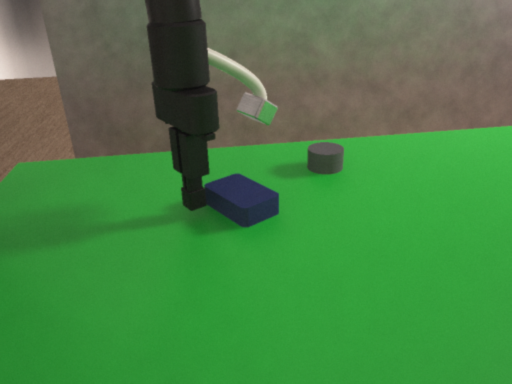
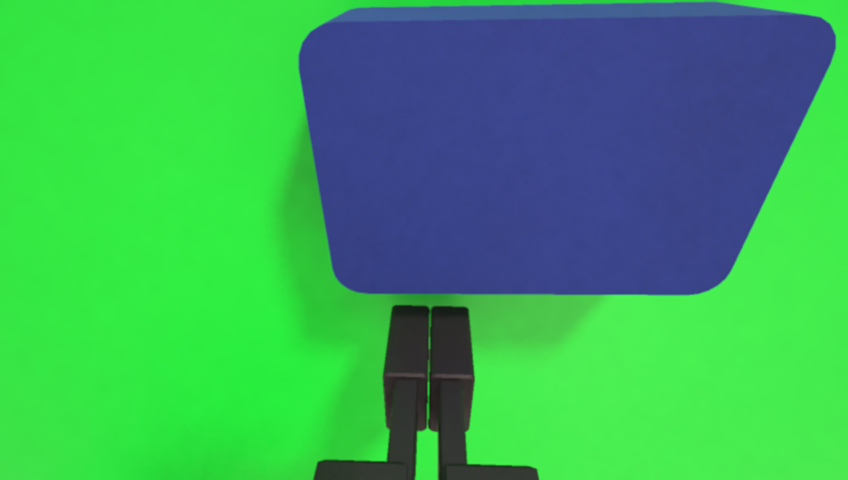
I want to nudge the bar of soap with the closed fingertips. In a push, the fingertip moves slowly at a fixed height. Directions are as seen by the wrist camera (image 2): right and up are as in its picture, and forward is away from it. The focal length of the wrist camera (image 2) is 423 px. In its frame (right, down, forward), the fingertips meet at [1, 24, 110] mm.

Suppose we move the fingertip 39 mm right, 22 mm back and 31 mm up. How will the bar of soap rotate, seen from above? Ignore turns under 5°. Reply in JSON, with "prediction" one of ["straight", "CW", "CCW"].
{"prediction": "CCW"}
